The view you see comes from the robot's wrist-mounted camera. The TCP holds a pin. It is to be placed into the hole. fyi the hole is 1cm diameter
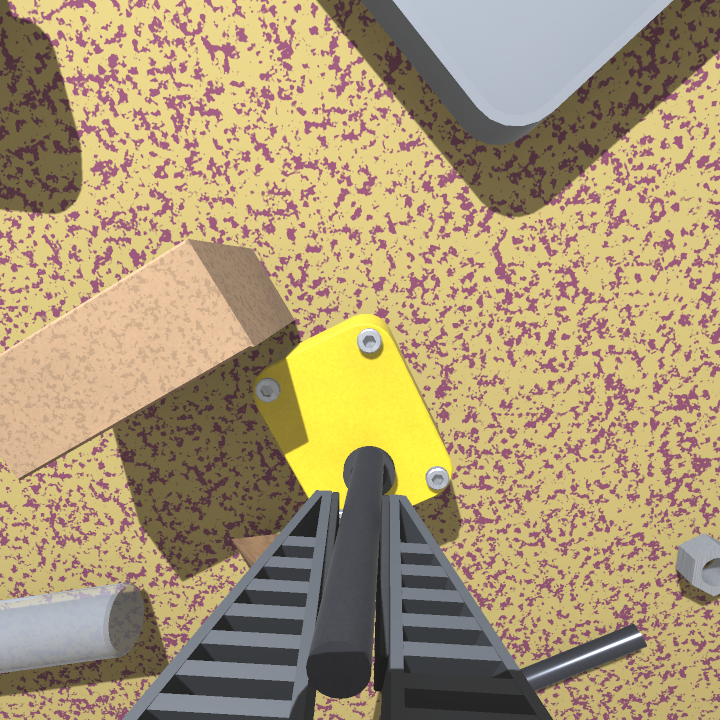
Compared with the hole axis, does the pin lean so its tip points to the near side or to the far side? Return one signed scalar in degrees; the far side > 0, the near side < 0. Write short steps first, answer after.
If it were straight, the pin would be seen about 24° from end-on
It's seen about 21° from end-on
Its rear end leans 24 - 21 = 3° to the near side, so its tip points to the far side
=> +3
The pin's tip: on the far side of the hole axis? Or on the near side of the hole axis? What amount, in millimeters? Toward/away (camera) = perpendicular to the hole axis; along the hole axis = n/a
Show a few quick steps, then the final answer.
Tip at (369, 460), hole at (369, 475)
Gap along the axis ≈ 4.5 mm
Pushed straight in, it lands at (369, 453)
Its miss has a component of 21.6 px to the near side
Scale that way ≈ 3.45 px/mm
Offset = 21.6 / 3.45 = 6.3 mm
=> 6.3 mm to the near side
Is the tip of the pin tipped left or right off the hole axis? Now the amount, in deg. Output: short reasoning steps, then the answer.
Tip at (369, 460)
50 mm back along its center line: (351, 580)
If it were straight, that would be at (366, 597)
The difference has a component of 14.9 px left
At about 6.62 px/mm, that's 14.9 / 6.62 = 2.3 mm
Its rear end leans asin(2.3 / 50) = 3° that way, so its tip points right
=> 3° right
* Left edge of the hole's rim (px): (350, 474)
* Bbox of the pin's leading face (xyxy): [355, 446, 383, 474]
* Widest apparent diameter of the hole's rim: 37 px
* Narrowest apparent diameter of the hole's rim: 34 px
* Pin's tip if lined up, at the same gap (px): (369, 482)
